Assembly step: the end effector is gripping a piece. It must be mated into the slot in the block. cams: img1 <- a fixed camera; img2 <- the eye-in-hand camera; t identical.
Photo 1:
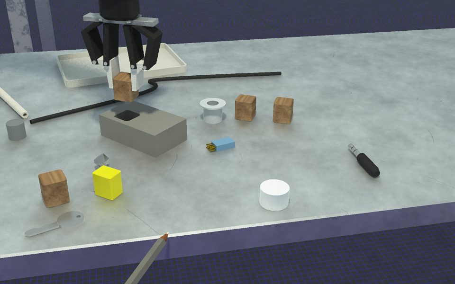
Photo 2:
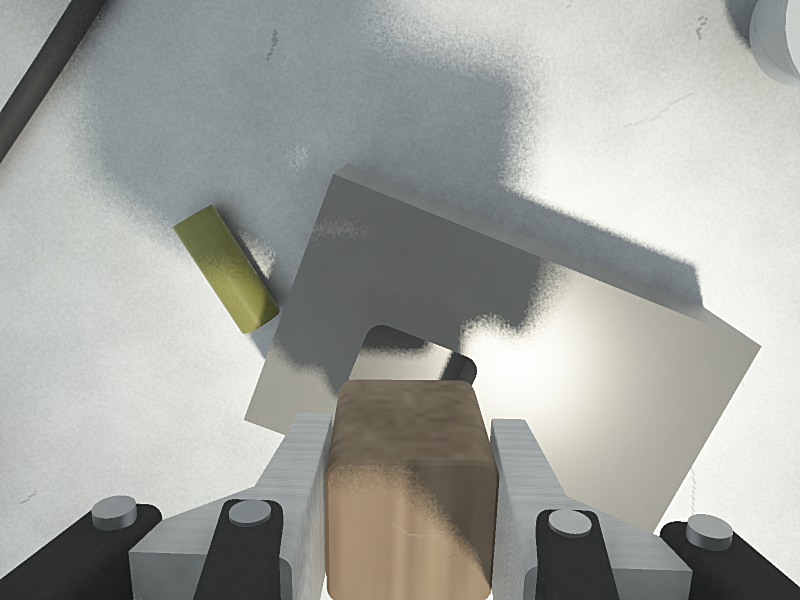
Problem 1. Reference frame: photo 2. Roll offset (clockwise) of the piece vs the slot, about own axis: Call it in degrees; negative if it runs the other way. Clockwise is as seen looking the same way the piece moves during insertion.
-21

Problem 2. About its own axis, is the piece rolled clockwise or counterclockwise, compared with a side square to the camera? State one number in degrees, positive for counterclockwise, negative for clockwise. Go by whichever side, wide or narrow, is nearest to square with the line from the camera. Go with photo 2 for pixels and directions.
-4

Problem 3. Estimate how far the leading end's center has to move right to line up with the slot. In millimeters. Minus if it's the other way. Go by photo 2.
-0.4

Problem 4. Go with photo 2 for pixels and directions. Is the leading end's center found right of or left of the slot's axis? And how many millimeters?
Right, 0.4 mm

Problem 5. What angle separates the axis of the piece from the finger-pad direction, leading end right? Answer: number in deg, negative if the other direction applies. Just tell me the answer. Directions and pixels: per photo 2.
-3

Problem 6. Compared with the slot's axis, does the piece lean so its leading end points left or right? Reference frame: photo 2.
Left

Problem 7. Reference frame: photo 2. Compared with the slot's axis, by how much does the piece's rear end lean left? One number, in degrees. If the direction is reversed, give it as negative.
-3

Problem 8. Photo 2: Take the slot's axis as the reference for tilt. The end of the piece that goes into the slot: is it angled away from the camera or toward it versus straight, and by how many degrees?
Toward the camera, 2°

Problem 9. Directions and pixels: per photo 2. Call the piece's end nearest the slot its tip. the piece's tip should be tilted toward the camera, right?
no

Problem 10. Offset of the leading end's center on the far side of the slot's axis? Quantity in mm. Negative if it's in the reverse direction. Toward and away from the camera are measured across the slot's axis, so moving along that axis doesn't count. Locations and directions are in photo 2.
-1.2

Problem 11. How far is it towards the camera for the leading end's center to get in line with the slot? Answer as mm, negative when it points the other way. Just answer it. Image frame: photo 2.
-1.2
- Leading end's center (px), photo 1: [126, 97]
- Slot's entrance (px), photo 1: [127, 115]
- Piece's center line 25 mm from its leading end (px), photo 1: [125, 78]
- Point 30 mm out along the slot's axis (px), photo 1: [125, 93]
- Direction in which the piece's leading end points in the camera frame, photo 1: [-0.04, 0.86, 0.50]
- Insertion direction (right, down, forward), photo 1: [-0.01, 0.88, 0.47]
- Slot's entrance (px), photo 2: [405, 392]
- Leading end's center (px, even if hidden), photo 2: [405, 440]
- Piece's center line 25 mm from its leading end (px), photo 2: [410, 524]
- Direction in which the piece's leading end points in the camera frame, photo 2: [-0.02, -0.30, 0.95]
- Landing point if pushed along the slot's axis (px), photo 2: [407, 387]
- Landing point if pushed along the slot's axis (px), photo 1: [128, 115]

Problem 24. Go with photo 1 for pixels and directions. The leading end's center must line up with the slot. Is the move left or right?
Left

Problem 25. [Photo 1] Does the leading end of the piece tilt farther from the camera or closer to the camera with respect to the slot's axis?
Farther

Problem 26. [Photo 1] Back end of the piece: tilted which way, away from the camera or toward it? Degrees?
Toward the camera, 3°
